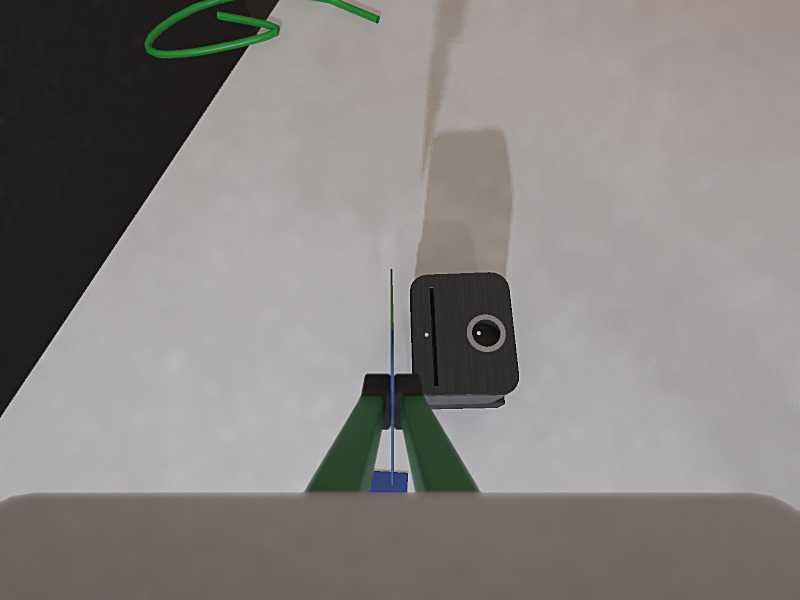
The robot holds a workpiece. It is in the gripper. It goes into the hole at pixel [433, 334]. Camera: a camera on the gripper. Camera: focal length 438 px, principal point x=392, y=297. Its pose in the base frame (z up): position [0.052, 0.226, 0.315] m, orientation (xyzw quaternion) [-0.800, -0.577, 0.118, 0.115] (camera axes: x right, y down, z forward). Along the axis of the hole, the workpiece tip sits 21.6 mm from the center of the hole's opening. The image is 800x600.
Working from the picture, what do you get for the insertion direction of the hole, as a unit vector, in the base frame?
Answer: [0.00, 0.00, -1.00]

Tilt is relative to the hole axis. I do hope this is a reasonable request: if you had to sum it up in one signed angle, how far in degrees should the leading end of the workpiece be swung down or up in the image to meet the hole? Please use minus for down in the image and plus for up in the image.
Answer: -36°

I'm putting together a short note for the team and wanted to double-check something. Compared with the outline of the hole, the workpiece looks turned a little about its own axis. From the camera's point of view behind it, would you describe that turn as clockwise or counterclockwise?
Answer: Clockwise

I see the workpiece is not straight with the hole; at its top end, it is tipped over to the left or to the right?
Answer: It is tipped to the right.

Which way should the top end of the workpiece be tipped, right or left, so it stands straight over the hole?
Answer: It should be tipped left.

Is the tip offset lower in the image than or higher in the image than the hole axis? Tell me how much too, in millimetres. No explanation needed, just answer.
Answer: 2.0 mm higher

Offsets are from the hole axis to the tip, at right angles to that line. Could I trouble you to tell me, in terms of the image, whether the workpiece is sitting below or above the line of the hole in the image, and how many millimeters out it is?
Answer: Above, 2.0 mm

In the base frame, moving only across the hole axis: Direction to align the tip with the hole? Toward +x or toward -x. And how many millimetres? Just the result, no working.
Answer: 8.7 mm +x

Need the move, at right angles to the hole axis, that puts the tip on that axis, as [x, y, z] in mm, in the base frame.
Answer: [8.7, 20.4, 0.0]
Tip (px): x=391, y=320
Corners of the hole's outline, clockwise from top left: x=429, y=288, x=433, y=288, x=438, y=384, x=434, y=384
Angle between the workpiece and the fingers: 9°
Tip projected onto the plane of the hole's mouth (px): x=393, y=331
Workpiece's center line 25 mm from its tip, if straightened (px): x=388, y=305
